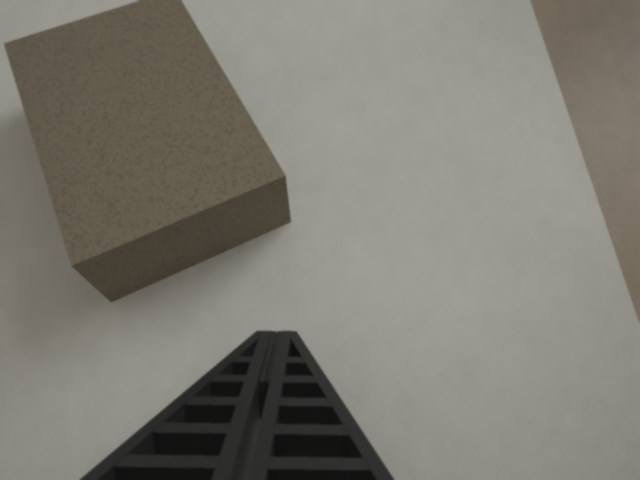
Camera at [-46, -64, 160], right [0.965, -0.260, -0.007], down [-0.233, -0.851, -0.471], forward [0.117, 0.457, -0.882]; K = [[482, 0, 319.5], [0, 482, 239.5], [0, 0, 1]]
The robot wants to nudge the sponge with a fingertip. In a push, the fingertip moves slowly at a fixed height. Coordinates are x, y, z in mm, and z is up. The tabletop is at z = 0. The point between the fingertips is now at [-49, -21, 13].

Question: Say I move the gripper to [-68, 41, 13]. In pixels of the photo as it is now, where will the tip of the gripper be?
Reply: [188, 199]

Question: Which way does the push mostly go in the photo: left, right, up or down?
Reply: up

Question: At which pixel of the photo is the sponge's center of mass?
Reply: [145, 131]

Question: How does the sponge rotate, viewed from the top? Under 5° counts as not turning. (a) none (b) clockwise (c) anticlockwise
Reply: a

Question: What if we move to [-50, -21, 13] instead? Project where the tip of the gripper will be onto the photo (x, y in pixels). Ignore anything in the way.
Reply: [274, 347]

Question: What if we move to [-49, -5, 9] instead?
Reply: [267, 304]
